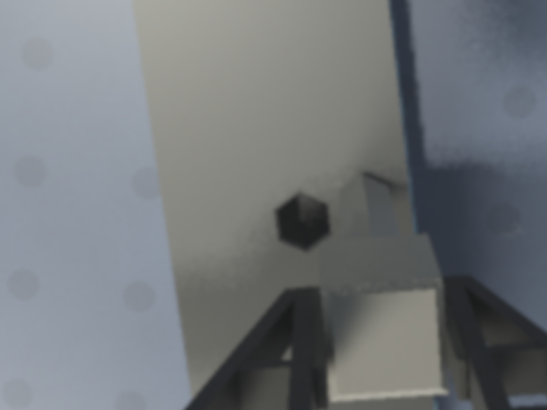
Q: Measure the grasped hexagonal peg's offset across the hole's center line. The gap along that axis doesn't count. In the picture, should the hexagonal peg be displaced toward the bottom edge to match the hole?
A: Yes
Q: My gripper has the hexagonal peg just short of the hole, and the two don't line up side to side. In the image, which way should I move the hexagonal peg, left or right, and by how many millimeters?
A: Left, 10.4 mm
